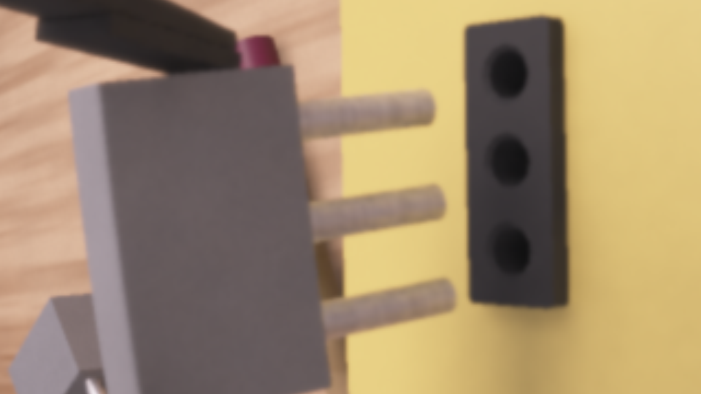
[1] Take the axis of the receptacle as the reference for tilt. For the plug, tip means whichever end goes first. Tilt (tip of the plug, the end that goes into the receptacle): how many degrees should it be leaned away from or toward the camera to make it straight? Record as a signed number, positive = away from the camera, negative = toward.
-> 14.6°
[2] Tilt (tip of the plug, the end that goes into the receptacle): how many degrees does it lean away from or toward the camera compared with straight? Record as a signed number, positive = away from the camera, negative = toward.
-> -14.6°
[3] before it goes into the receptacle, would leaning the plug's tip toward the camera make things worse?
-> yes
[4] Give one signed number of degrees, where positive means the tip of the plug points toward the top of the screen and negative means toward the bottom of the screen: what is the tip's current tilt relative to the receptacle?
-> 6.4
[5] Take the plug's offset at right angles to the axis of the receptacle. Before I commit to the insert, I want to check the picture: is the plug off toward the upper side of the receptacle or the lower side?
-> It's off toward the lower side in the picture.
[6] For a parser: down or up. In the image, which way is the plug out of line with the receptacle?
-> down
